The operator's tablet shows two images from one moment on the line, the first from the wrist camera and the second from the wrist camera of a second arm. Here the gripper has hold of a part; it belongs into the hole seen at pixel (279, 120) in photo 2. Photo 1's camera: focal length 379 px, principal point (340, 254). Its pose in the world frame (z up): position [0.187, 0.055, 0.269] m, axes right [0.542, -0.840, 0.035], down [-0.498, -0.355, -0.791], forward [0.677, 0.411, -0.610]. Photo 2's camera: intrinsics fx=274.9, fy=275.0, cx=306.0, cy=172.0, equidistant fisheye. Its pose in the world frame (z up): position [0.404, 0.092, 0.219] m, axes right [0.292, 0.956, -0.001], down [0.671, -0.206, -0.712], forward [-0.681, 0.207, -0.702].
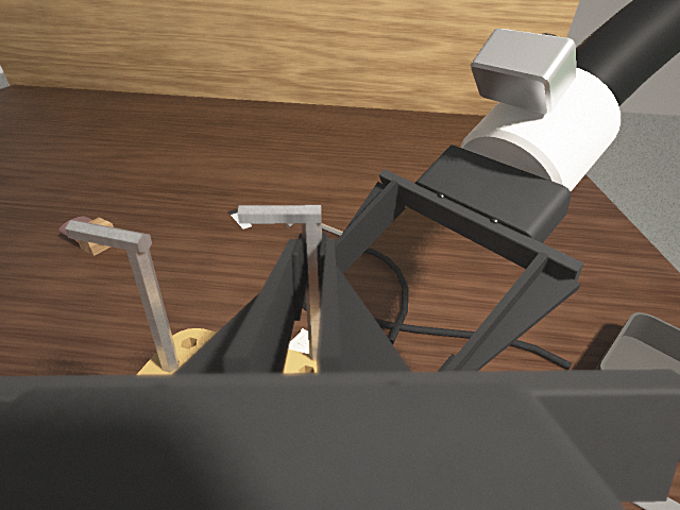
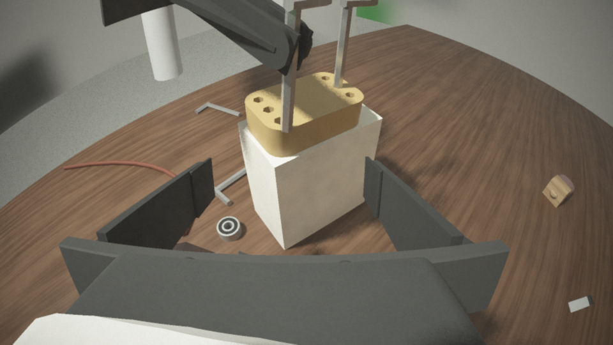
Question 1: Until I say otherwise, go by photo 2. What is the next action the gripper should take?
Tilt the part's rear end 3 deg left, pivoting on its tip. Roll it 15 deg clockwise, as seen from its rear end. Shift the part 3.8 mm left and 9.4 mm away from the camera. Then slide it straight in.
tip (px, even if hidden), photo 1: (317, 355)
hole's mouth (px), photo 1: (306, 372)
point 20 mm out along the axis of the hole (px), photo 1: (307, 339)
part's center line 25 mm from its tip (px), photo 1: (315, 314)
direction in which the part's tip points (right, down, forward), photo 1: [0.00, 0.84, 0.54]
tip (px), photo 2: (286, 129)
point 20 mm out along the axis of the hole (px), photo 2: (279, 92)
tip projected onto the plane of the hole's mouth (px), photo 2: (286, 130)
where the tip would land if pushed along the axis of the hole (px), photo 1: (317, 356)
